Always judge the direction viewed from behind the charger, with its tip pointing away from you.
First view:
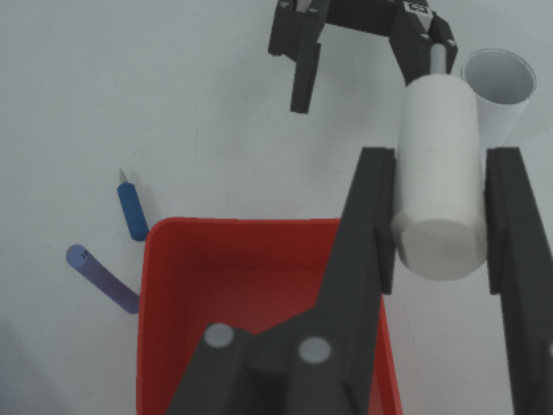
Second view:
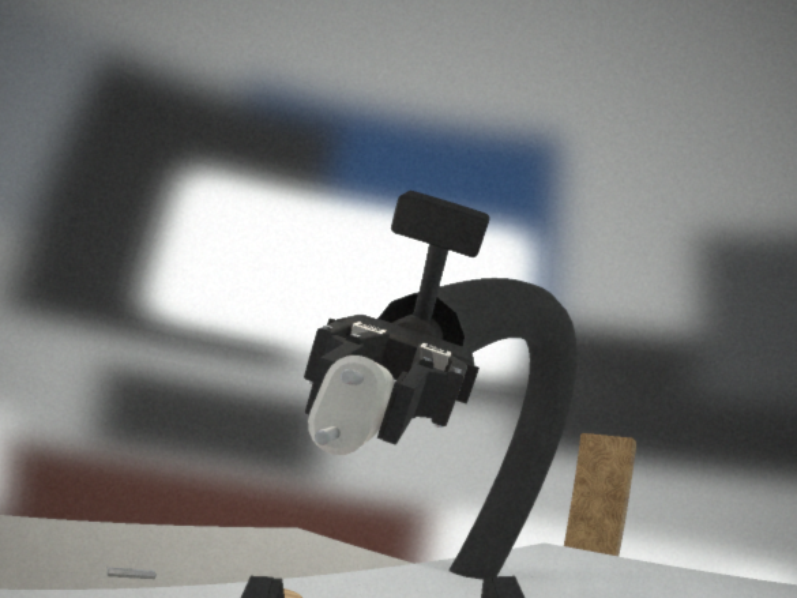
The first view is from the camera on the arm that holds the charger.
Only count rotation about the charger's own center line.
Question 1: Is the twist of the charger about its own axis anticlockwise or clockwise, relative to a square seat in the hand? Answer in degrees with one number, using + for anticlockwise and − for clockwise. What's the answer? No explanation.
+4.8

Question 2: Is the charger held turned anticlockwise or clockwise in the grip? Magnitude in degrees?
Anticlockwise, 4.8 degrees
